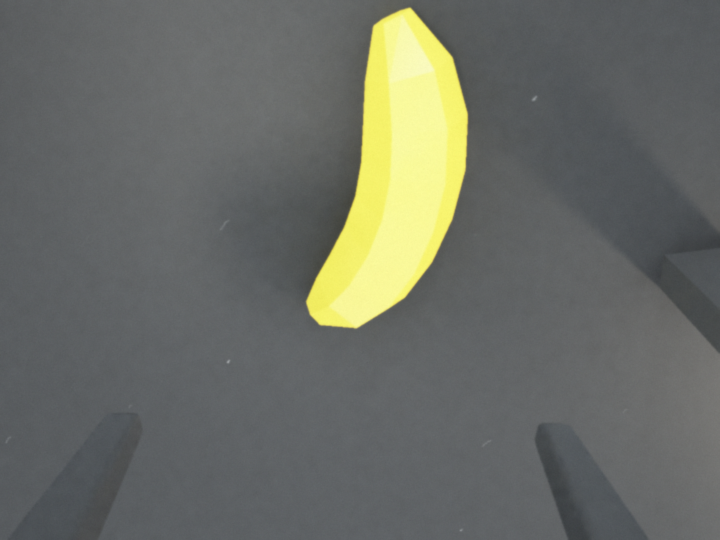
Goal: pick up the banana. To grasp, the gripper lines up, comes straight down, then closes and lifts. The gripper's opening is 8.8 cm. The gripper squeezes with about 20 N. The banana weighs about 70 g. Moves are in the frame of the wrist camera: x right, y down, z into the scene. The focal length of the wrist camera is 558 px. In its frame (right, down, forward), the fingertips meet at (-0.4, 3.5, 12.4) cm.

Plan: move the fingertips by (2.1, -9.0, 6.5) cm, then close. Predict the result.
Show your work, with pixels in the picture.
Open fingertips: (278, 104) and (537, 113)
Their height above the table: 0.6 cm
Way in: clear.
The fingers overlap it by 2.3 cm from their tips.
Width at the pads: 3.3 cm
Once gripped, the pads press on it head-on.
Weight: about 70 g
Center of mass: (392, 203), 3.1 cm horizontally from the middle of where it's gripped
The pads can hold that.
Answer: It's held firmly, and lifts cleanly.
